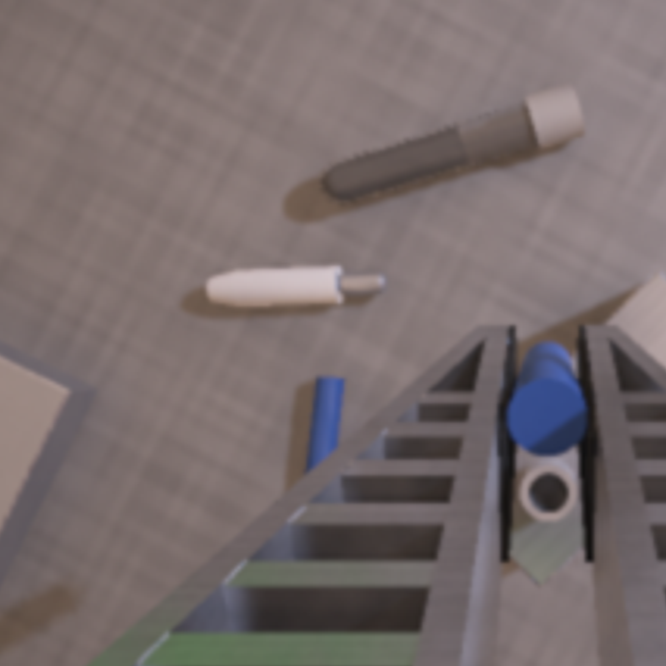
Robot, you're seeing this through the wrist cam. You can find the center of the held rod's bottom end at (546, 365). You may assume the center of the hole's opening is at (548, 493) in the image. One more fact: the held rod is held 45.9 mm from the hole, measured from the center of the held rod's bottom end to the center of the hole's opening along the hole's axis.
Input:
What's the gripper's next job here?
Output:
Swing the held rod's rear end 5° up in the image, pivoting on its leading end. Move the held rod 25.3 mm down in the image. Then slide it straight in.
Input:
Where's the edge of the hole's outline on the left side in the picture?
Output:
(528, 493)
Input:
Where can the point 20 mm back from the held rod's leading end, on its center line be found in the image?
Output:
(547, 382)
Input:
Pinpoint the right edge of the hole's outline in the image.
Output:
(568, 493)
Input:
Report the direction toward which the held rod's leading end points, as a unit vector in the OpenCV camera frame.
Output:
[0.00, -0.07, 1.00]
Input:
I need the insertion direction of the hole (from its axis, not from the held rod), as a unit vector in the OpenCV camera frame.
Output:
[0.00, 0.02, 1.00]
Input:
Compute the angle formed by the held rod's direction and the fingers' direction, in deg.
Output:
20
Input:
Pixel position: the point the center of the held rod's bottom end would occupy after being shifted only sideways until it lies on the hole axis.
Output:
(549, 547)
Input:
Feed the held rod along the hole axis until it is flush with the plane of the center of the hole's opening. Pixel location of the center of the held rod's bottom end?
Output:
(547, 363)
